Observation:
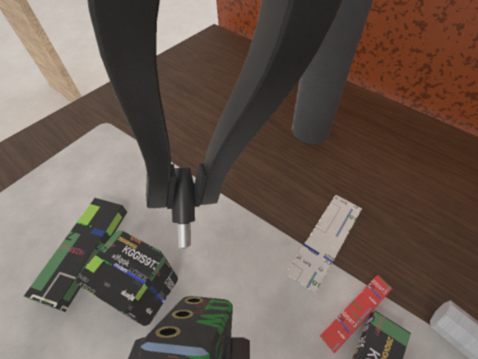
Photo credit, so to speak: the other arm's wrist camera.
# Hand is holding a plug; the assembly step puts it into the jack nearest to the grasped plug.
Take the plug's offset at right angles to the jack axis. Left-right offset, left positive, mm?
1.1 mm
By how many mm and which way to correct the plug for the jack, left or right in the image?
1.1 mm right
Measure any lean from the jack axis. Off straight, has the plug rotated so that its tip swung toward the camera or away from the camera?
Away from the camera
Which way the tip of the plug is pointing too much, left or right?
It points too much to the right.
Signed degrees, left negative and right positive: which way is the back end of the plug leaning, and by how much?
-5°
